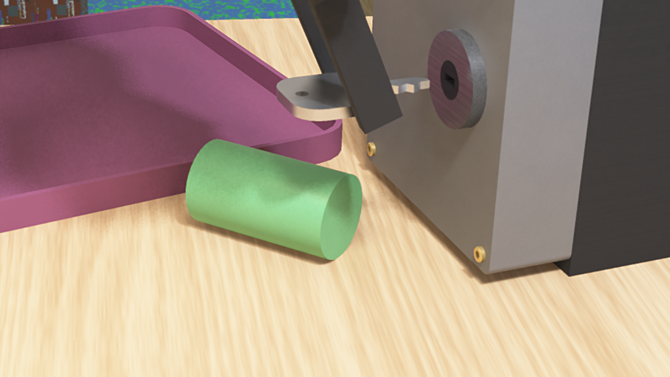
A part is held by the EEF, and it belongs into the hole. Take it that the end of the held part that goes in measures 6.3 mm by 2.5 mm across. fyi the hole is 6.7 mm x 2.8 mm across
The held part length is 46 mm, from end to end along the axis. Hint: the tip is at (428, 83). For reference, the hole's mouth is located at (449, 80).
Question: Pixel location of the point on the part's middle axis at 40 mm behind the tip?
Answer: (304, 98)
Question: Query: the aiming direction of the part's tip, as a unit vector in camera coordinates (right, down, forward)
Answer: [0.93, -0.14, 0.35]
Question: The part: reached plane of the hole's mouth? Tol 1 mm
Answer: no
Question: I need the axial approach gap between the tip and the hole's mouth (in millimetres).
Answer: 7.6 mm
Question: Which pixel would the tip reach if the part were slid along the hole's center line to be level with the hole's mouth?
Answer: (450, 80)
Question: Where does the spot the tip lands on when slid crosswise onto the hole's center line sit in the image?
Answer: (427, 83)
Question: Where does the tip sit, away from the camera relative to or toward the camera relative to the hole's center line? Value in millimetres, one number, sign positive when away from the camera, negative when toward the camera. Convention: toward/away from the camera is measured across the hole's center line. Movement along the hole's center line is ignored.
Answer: -0.6
